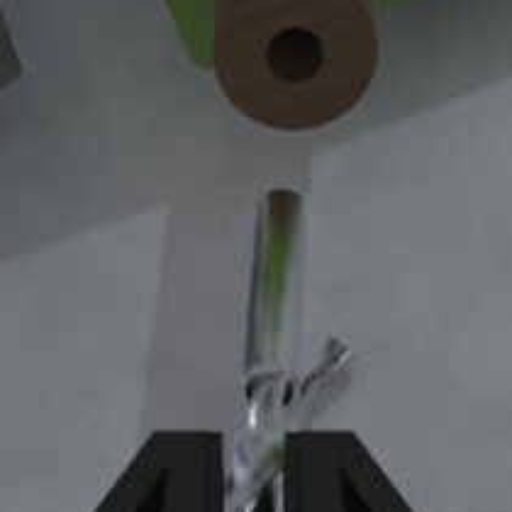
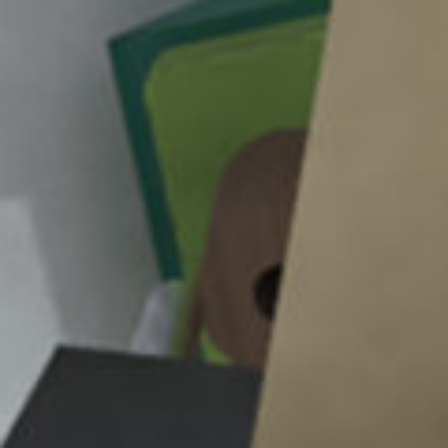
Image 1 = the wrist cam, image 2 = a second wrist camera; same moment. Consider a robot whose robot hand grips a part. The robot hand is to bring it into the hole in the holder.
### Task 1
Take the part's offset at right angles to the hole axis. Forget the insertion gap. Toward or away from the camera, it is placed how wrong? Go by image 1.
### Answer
Too far away from the camera

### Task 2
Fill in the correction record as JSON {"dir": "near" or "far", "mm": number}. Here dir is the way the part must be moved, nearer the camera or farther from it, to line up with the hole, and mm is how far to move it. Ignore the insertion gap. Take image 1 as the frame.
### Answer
{"dir": "near", "mm": 11.2}

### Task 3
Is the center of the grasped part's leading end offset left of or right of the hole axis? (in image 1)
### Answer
Left

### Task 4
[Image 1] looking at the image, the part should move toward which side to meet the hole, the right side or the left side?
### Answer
the right side

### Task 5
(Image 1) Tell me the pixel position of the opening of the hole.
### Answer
(295, 55)

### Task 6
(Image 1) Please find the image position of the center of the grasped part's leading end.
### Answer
(282, 209)

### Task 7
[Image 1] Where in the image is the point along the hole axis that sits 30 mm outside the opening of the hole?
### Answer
(301, 180)

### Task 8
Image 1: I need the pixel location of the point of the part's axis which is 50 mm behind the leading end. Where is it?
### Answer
(262, 493)

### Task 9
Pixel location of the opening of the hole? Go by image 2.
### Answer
(285, 293)

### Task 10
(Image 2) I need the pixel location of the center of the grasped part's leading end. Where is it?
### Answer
(176, 307)

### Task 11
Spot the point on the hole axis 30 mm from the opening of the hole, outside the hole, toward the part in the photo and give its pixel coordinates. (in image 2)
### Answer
(277, 381)

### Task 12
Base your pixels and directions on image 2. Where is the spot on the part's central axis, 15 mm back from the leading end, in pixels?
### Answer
(166, 345)

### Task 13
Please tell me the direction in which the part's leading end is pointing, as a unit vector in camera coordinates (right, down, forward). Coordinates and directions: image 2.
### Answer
[0.15, -0.29, 0.94]

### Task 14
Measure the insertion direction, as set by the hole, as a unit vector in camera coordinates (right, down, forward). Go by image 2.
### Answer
[0.16, -0.34, 0.93]

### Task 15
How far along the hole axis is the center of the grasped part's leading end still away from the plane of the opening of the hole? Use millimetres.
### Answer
17.1 mm

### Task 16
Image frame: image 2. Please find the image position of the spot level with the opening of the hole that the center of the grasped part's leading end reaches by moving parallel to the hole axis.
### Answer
(187, 263)

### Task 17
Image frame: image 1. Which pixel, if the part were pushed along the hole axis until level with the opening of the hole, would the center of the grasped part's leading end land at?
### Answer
(280, 138)
